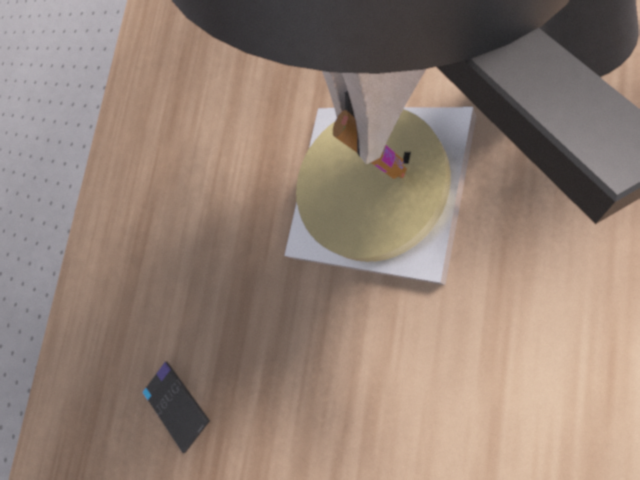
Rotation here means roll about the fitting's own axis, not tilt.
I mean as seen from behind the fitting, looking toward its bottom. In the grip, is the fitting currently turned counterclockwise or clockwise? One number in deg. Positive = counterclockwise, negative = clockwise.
28.8
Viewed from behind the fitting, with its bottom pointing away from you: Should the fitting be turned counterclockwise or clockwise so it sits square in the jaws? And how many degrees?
Clockwise, 28.8°
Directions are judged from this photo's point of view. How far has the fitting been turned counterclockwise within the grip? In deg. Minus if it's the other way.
28.8
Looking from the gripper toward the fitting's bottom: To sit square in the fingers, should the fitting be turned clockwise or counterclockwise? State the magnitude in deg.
Clockwise, 28.8°
